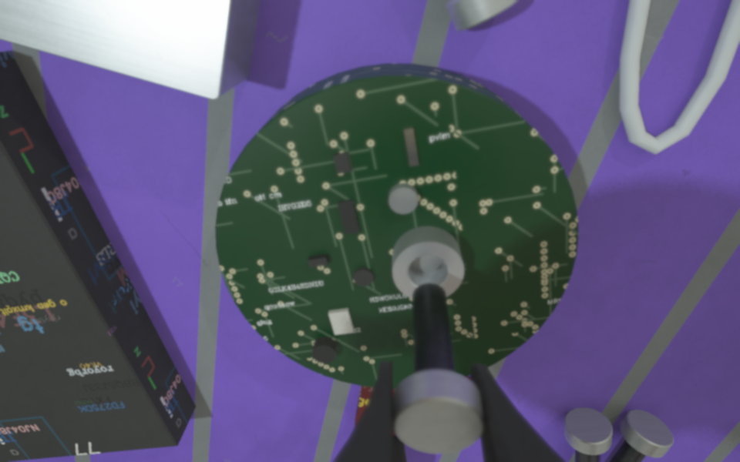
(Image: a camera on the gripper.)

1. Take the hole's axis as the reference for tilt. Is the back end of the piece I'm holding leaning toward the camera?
No.
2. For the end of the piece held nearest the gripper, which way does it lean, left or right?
left
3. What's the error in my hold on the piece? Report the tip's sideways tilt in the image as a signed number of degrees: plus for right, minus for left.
2°
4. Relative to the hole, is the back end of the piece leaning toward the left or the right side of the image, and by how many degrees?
Toward the left side, 2 degrees
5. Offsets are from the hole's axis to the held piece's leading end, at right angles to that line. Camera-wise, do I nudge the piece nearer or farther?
nearer
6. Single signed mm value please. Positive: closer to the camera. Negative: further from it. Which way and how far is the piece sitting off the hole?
-2
